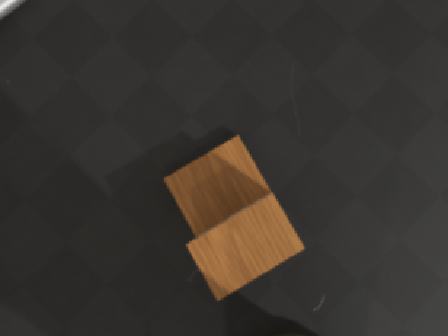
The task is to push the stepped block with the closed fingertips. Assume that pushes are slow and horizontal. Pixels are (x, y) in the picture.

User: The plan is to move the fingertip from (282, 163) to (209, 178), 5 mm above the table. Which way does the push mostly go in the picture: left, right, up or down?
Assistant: left

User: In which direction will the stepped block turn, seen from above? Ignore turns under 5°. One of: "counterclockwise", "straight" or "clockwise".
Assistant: counterclockwise
